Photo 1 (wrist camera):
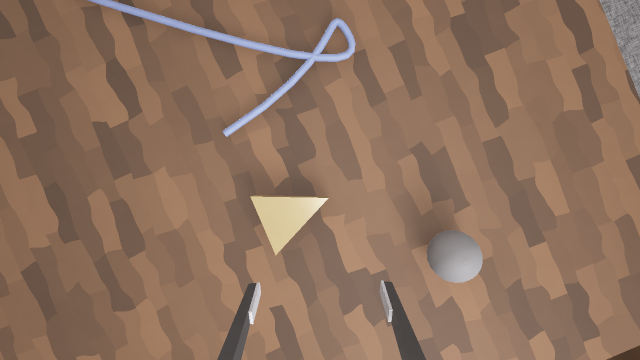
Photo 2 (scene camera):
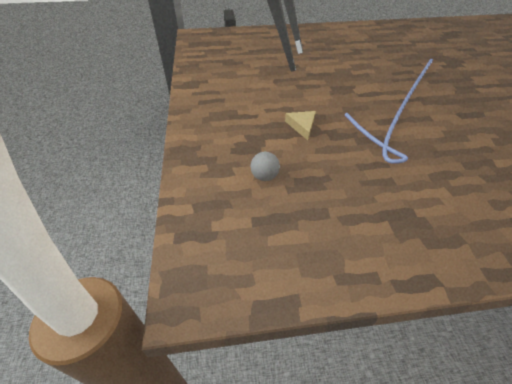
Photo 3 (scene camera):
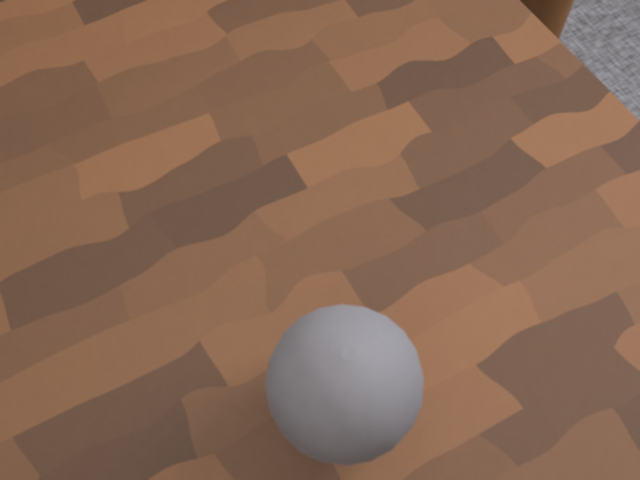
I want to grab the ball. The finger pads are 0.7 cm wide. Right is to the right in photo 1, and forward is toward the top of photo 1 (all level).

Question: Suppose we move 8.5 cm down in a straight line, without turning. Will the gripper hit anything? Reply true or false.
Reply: false
